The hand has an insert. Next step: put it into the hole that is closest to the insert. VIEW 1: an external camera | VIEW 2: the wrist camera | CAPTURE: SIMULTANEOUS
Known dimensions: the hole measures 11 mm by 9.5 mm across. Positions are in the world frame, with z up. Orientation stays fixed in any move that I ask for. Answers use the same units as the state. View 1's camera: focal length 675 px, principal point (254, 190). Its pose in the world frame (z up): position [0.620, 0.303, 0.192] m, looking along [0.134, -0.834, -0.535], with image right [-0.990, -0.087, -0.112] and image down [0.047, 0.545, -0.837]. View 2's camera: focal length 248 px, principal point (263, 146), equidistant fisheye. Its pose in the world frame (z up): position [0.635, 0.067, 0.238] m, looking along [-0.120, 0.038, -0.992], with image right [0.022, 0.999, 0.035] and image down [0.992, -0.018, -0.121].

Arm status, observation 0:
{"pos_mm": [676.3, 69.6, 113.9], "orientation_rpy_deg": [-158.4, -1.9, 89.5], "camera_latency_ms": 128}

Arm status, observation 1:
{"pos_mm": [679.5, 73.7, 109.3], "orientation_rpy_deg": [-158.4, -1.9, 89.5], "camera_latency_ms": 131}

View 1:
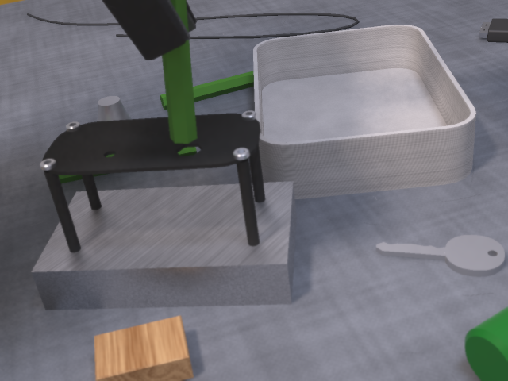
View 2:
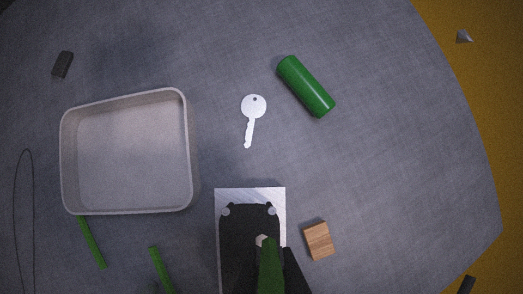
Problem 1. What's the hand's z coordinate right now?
109.3 mm
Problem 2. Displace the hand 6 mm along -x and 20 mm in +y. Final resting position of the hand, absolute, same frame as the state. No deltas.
[673.5, 93.7, 109.3]
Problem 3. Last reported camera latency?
131 ms
